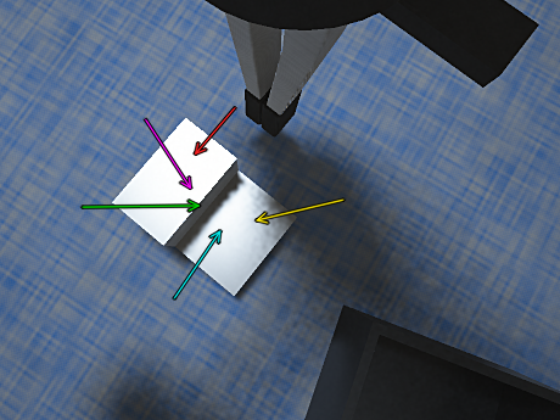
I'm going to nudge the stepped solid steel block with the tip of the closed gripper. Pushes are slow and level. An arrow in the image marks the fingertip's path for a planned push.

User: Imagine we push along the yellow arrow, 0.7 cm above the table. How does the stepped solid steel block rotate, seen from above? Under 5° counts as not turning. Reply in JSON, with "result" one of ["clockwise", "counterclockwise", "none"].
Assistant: {"result": "clockwise"}
